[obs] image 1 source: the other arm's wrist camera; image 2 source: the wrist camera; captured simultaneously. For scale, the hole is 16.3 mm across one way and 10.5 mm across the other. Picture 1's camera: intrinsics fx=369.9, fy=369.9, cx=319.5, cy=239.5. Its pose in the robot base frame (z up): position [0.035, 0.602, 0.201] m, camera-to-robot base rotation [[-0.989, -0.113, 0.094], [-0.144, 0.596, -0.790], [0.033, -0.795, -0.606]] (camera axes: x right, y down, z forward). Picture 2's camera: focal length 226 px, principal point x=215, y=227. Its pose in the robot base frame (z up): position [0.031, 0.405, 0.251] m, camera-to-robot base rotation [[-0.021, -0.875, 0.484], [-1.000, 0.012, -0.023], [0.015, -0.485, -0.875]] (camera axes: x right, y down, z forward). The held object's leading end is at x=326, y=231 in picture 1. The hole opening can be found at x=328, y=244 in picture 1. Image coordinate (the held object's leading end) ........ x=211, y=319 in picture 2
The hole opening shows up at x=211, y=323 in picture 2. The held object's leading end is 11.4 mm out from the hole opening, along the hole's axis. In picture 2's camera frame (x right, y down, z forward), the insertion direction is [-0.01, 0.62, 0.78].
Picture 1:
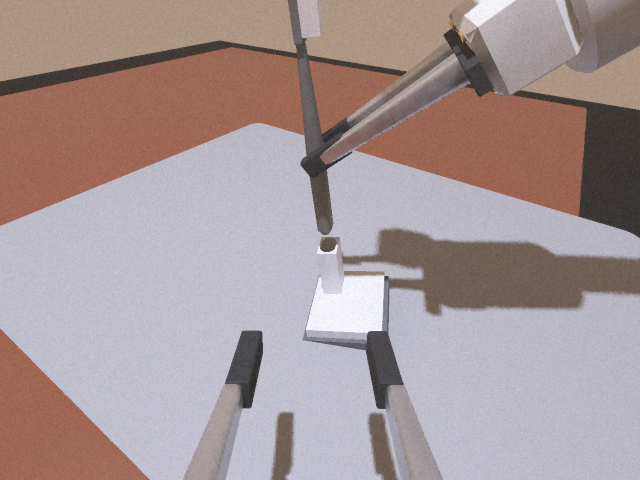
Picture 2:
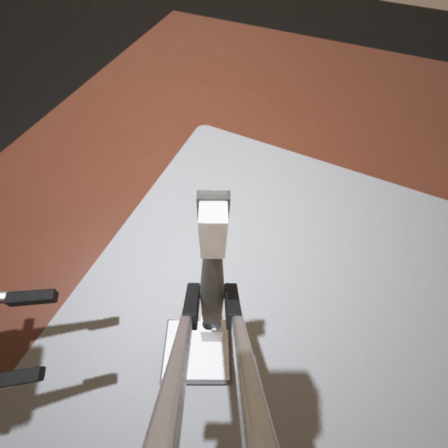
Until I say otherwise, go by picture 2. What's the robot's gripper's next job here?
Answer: It's lined up and straight, so guide it straight in.

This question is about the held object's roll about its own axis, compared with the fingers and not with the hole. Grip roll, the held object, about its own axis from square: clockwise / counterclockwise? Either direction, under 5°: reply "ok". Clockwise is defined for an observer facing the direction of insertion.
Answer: ok

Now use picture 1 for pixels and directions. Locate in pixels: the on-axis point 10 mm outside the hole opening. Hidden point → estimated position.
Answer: x=326, y=232

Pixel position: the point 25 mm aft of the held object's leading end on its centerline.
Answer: x=321, y=198

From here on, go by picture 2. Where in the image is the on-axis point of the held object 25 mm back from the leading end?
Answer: x=211, y=308

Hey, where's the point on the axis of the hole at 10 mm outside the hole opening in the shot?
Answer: x=211, y=319

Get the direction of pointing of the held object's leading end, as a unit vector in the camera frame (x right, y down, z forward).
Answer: [-0.02, 0.62, 0.79]

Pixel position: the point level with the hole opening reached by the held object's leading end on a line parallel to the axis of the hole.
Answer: x=211, y=323

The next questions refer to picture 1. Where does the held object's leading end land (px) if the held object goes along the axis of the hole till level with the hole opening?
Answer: x=328, y=244
